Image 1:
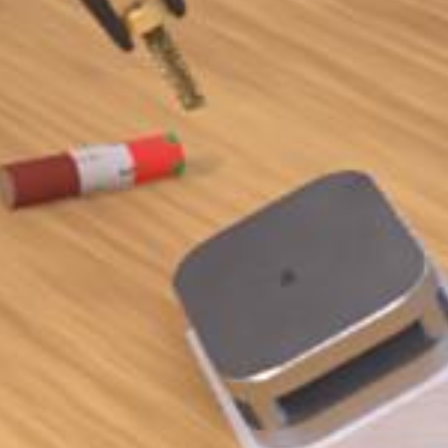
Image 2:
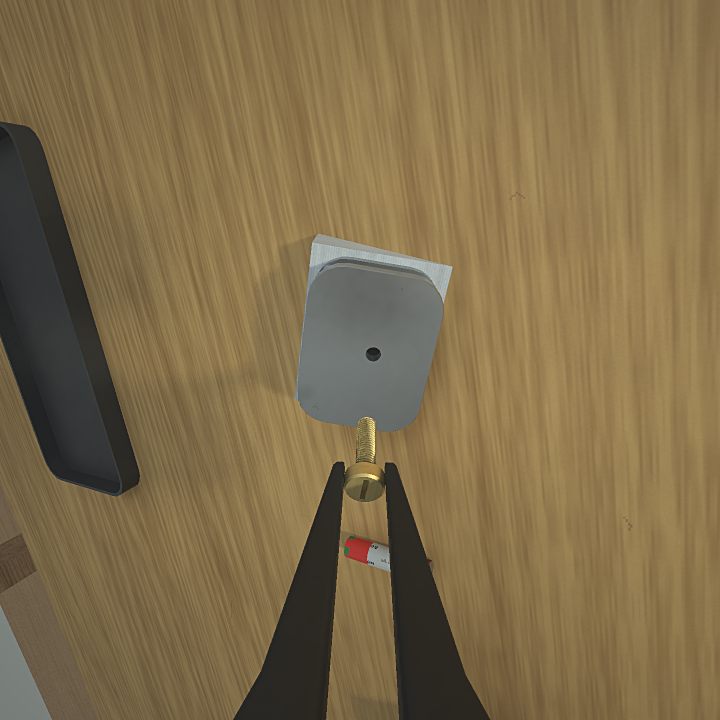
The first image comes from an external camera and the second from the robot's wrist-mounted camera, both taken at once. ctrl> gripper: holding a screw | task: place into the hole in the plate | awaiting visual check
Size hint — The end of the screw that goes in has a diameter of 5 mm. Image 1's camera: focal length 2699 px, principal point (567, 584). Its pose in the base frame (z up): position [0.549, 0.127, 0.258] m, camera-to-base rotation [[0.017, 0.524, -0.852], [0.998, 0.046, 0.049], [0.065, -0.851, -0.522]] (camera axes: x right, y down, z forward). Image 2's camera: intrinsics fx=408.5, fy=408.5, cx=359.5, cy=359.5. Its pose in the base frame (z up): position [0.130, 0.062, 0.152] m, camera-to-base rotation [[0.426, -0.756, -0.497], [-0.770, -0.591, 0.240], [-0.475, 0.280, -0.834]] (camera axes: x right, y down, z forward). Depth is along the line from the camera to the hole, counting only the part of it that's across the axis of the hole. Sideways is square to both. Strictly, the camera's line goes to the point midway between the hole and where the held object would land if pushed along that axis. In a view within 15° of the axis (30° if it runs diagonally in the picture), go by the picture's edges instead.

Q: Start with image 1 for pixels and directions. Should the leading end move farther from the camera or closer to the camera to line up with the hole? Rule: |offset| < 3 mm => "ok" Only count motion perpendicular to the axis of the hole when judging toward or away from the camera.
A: closer
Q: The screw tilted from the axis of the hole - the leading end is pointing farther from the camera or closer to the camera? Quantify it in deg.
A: closer, 9°
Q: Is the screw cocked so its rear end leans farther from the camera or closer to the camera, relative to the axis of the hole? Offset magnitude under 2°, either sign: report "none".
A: farther
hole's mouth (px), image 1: (287, 277)
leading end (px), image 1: (196, 107)
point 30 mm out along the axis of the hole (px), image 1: (219, 156)
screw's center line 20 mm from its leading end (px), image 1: (144, 16)
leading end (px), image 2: (367, 423)
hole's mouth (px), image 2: (373, 354)
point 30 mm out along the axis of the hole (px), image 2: (372, 394)
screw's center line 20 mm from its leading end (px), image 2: (364, 481)
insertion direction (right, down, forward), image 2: [0.03, -0.40, 0.92]
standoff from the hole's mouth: 39.0 mm
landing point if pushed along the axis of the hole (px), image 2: (369, 365)
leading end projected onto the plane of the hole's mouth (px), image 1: (284, 266)
